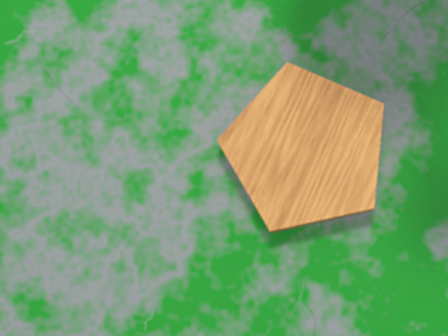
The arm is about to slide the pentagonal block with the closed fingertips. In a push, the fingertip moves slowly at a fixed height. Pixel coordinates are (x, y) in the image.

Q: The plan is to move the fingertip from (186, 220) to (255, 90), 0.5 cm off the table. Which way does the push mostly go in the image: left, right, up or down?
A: up

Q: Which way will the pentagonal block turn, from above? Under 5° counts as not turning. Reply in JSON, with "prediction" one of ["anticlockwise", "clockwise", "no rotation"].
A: {"prediction": "clockwise"}
